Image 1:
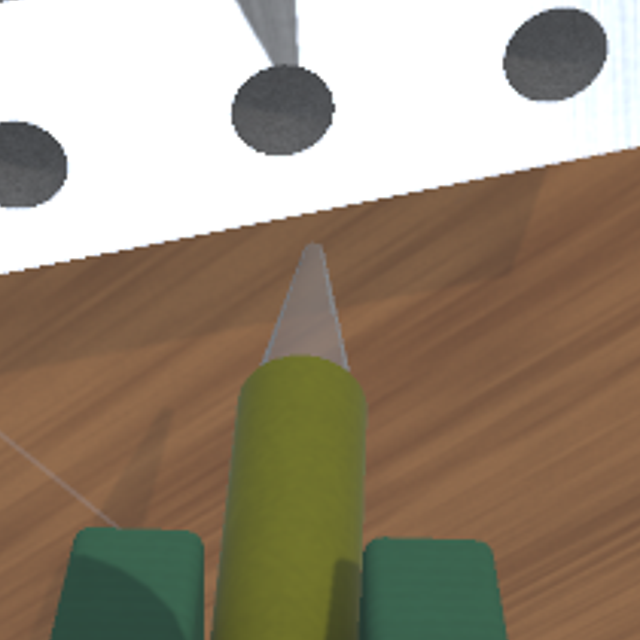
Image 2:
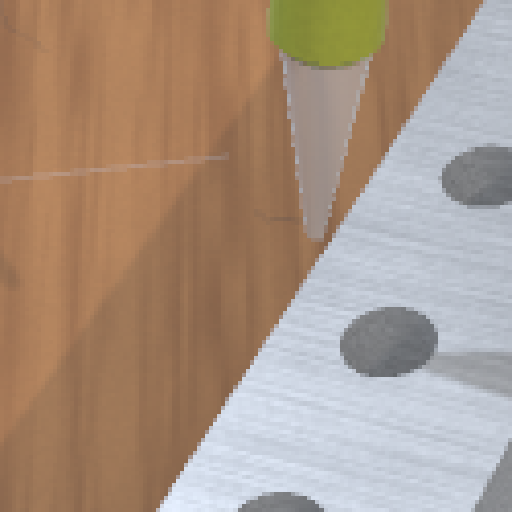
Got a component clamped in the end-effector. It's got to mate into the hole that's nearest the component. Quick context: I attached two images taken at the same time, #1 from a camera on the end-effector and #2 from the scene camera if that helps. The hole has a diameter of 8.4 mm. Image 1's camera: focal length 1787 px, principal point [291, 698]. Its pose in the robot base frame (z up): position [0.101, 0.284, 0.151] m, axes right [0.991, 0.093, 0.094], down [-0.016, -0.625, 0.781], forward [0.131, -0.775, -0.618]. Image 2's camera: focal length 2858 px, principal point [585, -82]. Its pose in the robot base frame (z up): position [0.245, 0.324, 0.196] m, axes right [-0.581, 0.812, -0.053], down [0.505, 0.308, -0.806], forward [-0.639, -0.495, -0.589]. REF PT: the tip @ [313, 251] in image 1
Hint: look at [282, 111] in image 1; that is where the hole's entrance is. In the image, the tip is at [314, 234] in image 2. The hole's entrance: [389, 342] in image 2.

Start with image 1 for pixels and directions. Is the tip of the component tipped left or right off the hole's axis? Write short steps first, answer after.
Tip at [313, 251]
30 mm back along its center line: [295, 498]
If it were straight, that would be at [358, 527]
The difference has a component of 57.4 px left
At about 14.85 px/mm, that's 57.4 / 14.85 = 3.9 mm
Its tail end leans asin(3.9 / 30) = 7° that way, so its tip points right
Answer: Right

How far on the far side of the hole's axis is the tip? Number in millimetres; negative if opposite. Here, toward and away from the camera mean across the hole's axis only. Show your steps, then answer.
Image 1: tip at [313, 251], hole at [282, 111]
Image 2: tip at [314, 234], hole at [389, 342]
Let g be the gap along the axis, d the offset away from image 1's camera, and s the offset to the right in image 1
s ≈ 0.7 mm
In image 1 it looks 10.6 mm out along the axis: 0.56 g + 0.83 d = 10.6
In image 2 it looks -4.9 mm across the axis (right is positive): -0.86 d - 0.51 s = -4.9
Solving: g = 11.1 mm, d = 5.3 mm
Answer: +5.3

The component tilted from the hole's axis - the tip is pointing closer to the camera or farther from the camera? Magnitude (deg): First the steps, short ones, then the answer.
If it were straight, the component would be seen about 38° from end-on
It's seen about 32° from end-on
Its tail end leans 38 - 32 = 6° closer to the camera, so its tip points farther from the camera
Answer: 6° farther

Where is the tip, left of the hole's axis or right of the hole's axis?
Right

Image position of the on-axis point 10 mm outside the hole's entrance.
[294, 187]

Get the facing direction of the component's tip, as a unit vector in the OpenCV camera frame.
[0.05, -0.72, 0.69]

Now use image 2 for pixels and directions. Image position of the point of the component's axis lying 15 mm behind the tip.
[323, 85]

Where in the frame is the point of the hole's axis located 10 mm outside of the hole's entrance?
[377, 254]

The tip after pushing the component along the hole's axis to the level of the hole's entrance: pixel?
[329, 332]

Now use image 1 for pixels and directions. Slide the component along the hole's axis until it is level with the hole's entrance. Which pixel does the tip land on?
[299, 165]
